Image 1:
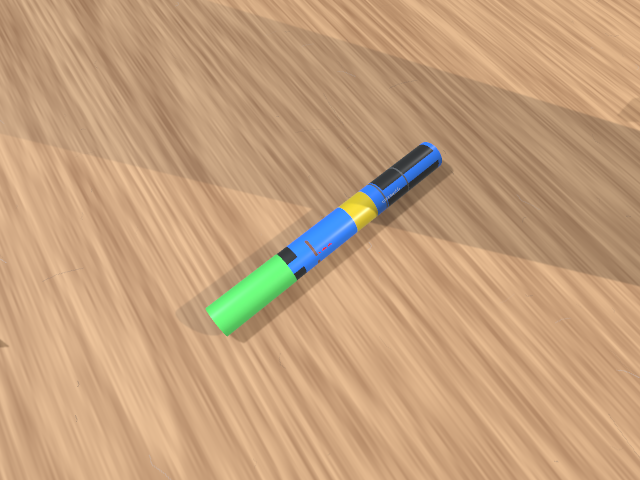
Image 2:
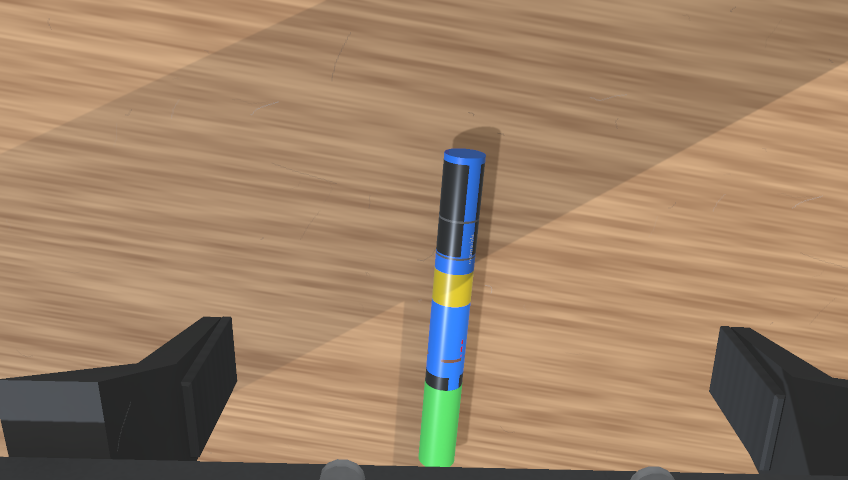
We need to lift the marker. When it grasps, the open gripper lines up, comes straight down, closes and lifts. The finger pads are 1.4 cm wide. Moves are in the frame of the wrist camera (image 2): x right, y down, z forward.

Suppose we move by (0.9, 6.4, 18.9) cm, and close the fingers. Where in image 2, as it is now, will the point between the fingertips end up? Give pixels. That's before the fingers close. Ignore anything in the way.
(465, 430)

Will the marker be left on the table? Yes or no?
No
